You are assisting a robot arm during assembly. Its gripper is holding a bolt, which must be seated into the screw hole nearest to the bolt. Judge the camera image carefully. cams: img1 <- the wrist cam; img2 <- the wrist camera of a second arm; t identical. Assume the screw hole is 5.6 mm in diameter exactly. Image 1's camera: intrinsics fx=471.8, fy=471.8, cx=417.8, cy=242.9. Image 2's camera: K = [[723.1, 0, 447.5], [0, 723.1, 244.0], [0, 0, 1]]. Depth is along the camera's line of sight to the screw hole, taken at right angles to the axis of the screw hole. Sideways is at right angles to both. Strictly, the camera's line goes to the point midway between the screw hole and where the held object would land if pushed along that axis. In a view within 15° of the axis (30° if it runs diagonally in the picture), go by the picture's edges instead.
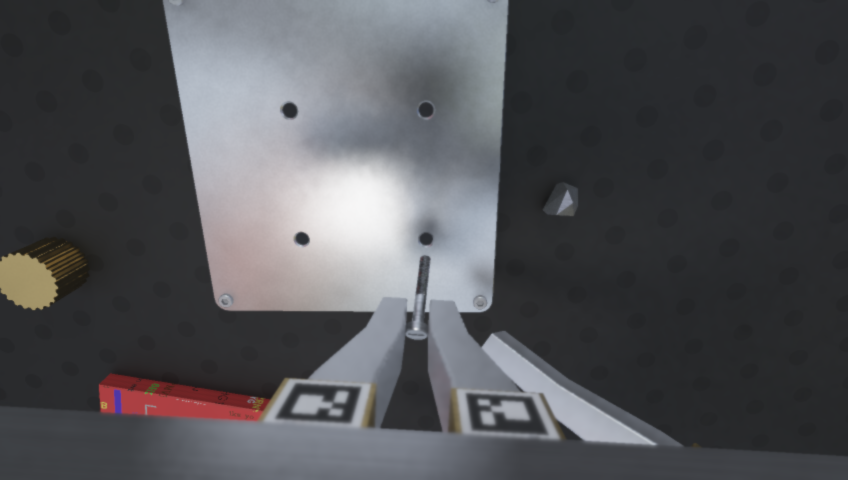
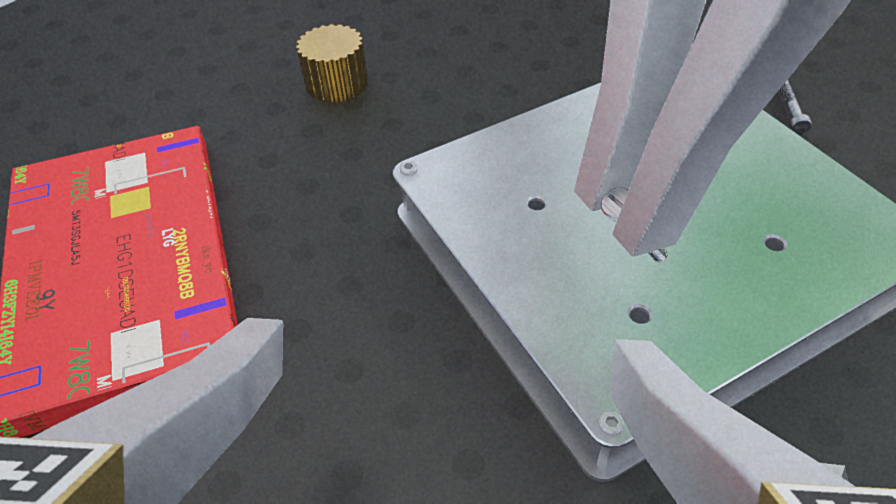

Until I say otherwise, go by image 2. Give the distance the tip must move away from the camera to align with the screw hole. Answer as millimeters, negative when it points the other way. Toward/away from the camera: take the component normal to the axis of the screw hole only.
-1
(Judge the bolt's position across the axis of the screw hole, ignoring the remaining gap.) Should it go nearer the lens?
Yes
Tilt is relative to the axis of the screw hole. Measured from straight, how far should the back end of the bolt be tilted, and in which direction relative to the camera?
23°, away from the camera
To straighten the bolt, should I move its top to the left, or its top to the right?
Top to the right
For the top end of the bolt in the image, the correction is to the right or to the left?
right
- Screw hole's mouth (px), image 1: (426, 239)
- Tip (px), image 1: (425, 258)
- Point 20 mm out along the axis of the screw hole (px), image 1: (425, 258)
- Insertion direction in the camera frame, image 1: [0.03, -0.35, 0.94]
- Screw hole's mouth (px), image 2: (640, 313)
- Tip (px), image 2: (660, 255)
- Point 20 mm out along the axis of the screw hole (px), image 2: (652, 267)
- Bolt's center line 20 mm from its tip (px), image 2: (632, 221)
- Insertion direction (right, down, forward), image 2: [0.04, 0.67, 0.75]
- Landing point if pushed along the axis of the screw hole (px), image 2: (644, 311)
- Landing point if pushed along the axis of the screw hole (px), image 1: (426, 236)
